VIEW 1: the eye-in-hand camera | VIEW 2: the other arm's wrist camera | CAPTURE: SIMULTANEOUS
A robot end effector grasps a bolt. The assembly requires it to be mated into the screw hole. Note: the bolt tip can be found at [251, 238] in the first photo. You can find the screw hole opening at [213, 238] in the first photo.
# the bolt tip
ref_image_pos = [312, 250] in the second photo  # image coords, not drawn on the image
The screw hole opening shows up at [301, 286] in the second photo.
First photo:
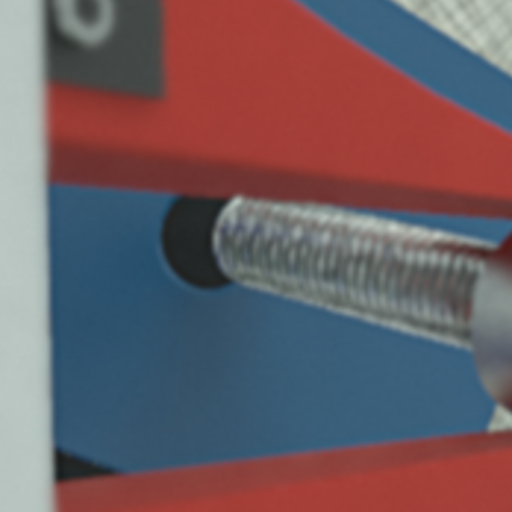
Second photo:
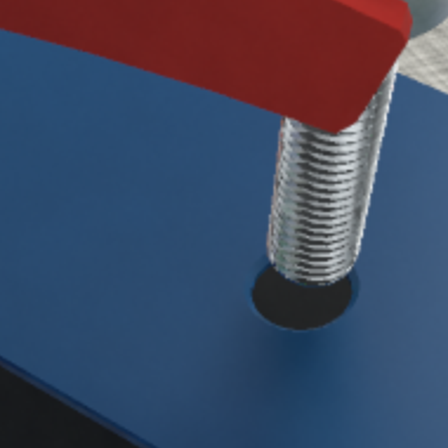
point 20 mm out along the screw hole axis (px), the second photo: [298, 182]
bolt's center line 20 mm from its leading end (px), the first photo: [346, 262]
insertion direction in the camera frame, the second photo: [0.12, 0.58, 0.81]
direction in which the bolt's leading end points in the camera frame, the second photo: [0.03, 0.43, 0.90]
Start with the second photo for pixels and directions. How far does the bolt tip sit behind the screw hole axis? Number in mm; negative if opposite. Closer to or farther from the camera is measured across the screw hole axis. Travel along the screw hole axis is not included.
-0.3
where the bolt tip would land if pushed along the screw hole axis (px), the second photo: [313, 287]
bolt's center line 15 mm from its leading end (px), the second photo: [322, 185]
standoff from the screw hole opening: 7.6 mm
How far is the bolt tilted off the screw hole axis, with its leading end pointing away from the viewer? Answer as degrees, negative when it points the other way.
+10
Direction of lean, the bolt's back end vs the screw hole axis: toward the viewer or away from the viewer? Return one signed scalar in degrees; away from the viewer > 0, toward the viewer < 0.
-10
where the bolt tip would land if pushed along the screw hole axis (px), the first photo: [224, 238]
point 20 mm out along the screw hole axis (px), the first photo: [285, 236]
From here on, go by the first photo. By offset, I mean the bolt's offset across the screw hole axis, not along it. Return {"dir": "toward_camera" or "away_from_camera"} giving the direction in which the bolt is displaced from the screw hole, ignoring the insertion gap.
{"dir": "away_from_camera"}
